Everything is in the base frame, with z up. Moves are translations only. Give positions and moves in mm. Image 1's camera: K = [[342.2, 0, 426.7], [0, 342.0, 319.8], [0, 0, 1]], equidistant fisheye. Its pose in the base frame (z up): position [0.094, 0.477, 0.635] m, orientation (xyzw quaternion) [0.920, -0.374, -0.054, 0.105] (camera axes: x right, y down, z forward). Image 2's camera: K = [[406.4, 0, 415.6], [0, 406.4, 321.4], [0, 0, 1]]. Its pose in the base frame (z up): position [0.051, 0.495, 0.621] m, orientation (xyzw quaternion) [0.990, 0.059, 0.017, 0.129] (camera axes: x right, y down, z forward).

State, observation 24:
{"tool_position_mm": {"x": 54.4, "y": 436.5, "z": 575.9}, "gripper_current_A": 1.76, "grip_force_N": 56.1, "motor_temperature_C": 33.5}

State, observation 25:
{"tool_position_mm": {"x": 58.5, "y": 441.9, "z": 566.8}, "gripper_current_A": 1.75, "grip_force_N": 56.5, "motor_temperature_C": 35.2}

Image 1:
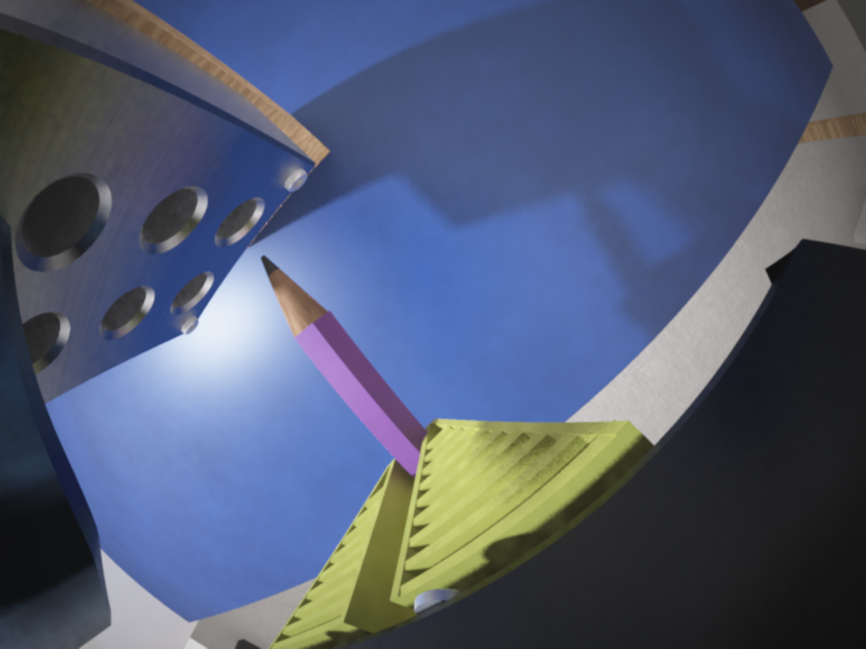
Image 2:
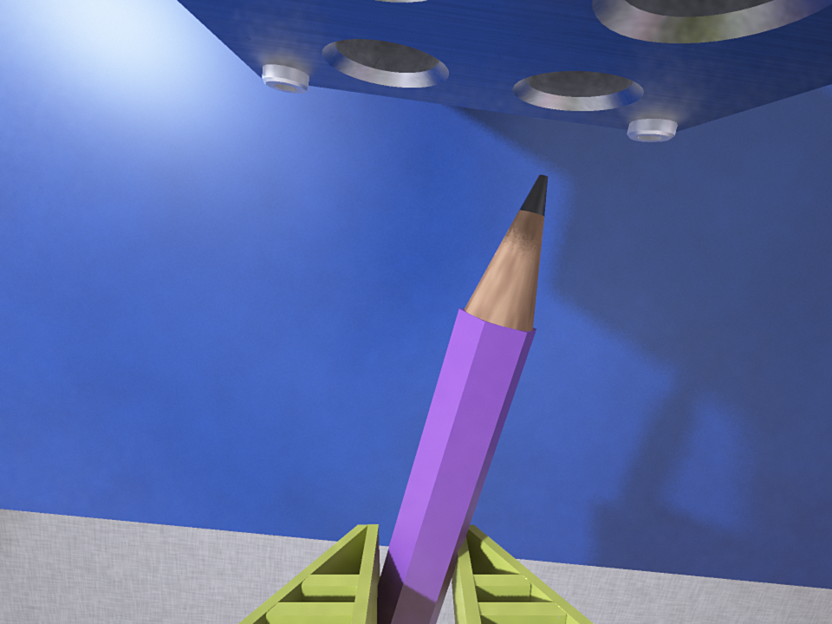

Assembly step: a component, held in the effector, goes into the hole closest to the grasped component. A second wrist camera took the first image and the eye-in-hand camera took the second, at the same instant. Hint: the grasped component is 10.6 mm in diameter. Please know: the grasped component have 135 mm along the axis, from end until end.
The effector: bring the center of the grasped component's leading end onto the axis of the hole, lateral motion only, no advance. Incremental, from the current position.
{"x": 1.7, "y": 0.0, "z": 0.4}
